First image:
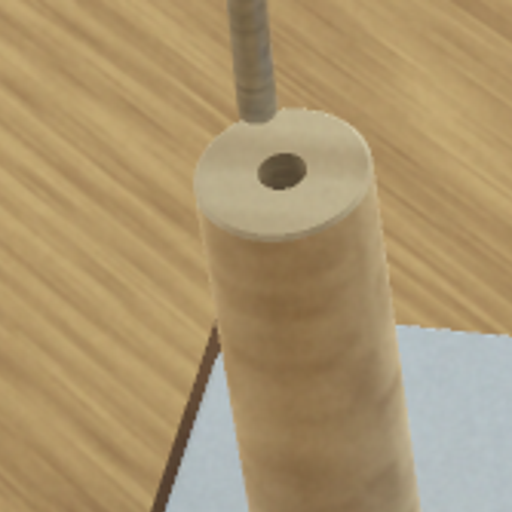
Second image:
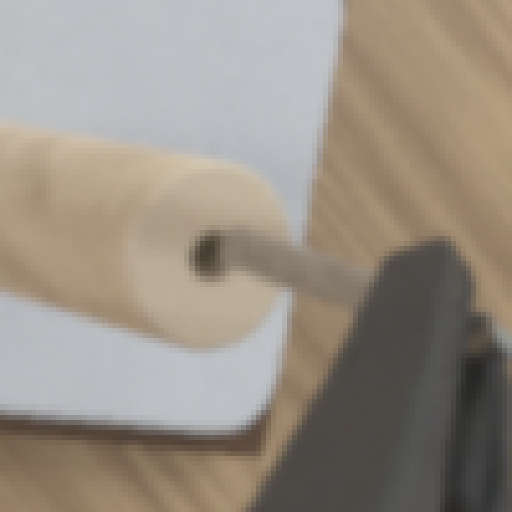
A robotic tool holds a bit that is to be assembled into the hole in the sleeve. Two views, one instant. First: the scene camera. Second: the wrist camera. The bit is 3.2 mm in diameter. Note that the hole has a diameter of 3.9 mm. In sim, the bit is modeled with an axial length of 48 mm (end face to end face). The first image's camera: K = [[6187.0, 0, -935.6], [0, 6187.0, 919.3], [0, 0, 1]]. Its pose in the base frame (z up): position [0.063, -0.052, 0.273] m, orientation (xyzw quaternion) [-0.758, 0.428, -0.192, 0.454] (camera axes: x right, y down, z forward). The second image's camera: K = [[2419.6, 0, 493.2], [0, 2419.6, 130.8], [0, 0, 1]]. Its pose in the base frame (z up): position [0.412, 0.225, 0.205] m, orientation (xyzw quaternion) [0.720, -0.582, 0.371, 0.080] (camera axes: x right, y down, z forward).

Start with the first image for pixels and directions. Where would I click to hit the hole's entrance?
(282, 171)
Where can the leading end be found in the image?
(257, 111)
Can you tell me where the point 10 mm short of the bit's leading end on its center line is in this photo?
(250, 32)
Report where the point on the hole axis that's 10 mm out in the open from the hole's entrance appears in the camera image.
(268, 85)
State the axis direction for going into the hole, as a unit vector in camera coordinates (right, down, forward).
[0.26, 0.58, 0.77]
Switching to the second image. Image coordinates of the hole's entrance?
(213, 256)
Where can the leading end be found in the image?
(235, 246)
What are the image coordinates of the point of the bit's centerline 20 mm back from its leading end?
(406, 307)
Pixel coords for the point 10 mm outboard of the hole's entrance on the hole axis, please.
(285, 274)
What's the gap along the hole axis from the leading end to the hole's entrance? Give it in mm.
5.5 mm
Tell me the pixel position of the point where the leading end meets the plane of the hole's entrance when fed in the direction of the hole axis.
(196, 237)
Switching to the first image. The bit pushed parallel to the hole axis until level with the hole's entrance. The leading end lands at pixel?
(265, 158)
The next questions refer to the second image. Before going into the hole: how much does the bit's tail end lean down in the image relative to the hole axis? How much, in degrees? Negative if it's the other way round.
3.9
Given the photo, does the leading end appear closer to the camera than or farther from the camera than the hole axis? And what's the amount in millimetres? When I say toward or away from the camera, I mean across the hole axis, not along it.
1.8 mm closer
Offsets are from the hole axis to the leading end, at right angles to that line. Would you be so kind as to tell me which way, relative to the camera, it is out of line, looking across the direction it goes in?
Toward the camera
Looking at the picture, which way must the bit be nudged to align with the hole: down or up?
Down
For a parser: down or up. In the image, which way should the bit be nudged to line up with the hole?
down
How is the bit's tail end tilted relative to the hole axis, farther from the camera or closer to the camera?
Farther
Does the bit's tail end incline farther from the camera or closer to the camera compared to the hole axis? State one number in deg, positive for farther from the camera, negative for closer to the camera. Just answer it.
4.1
